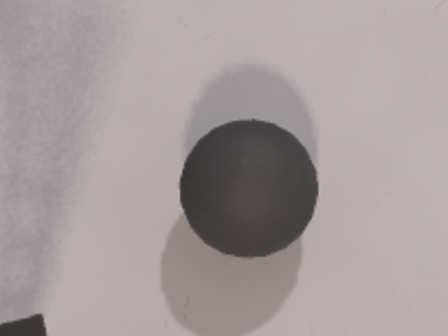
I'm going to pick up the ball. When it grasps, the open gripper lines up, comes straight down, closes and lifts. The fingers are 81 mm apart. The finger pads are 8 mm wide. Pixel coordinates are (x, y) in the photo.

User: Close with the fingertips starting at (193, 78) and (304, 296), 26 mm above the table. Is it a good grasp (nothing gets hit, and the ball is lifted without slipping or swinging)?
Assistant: Yes
